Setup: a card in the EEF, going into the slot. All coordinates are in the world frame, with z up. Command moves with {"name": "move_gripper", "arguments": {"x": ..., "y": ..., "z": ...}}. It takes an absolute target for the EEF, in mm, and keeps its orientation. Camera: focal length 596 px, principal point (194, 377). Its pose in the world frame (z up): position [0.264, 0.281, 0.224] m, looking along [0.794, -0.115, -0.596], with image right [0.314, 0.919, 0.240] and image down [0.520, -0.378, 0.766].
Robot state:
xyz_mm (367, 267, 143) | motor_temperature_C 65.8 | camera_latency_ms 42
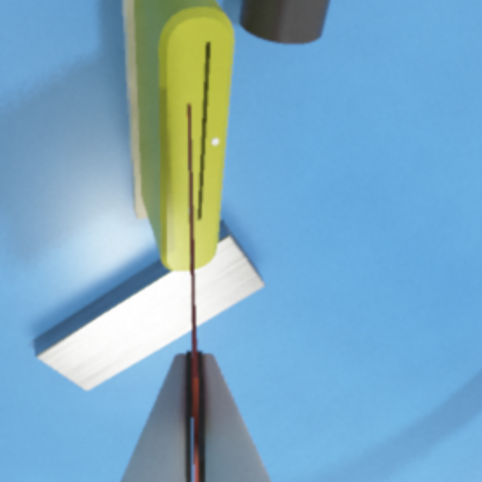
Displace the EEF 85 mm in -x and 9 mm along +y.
{"name": "move_gripper", "arguments": {"x": 282, "y": 276, "z": 143}}
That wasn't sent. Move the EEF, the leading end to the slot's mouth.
{"name": "move_gripper", "arguments": {"x": 362, "y": 276, "z": 130}}
